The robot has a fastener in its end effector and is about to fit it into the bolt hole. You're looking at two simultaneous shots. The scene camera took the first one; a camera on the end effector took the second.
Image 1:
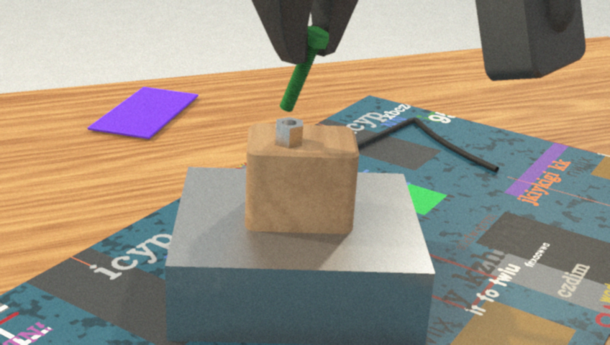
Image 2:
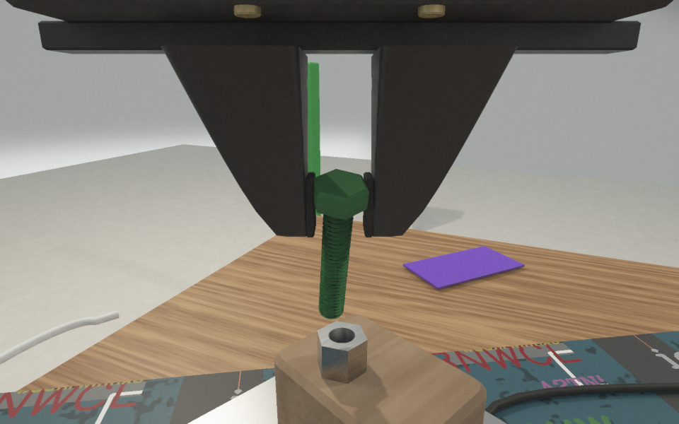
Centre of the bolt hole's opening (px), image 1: [289, 122]
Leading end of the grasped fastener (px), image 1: [286, 108]
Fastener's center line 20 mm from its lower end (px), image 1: [298, 77]
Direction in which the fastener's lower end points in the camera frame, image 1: [-0.35, 0.76, 0.55]
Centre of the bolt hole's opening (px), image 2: [341, 335]
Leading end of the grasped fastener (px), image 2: [331, 309]
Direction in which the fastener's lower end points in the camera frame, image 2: [-0.06, 0.79, 0.61]
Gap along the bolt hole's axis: 9 mm
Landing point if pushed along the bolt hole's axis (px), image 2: [331, 335]
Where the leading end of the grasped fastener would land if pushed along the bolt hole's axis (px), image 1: [285, 124]
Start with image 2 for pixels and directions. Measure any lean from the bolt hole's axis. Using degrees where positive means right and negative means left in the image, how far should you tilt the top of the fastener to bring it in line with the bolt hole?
-3°
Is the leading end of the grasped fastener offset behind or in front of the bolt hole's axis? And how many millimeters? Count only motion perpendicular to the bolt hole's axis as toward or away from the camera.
0 mm
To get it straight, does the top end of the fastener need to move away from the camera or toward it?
Away
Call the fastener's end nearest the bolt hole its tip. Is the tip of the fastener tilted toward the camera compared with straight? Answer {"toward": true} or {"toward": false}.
{"toward": false}
